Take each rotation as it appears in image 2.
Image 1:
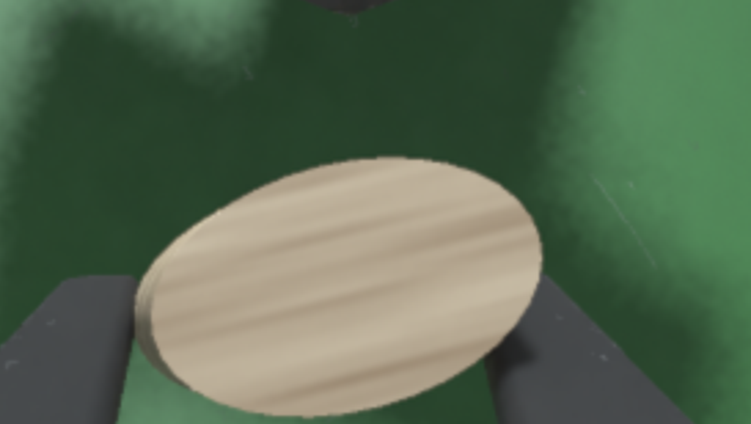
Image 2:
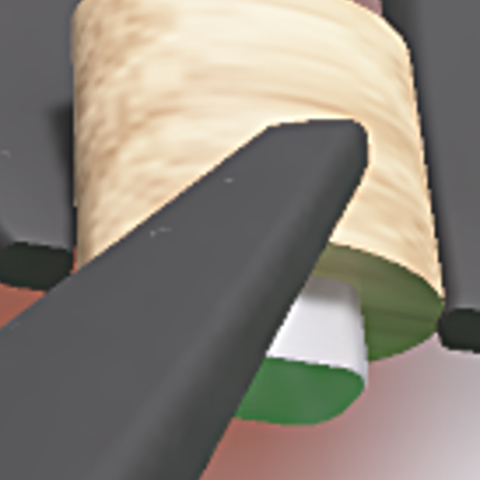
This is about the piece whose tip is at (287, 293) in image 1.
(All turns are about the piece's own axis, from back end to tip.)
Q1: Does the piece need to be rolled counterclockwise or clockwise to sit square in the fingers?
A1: counterclockwise
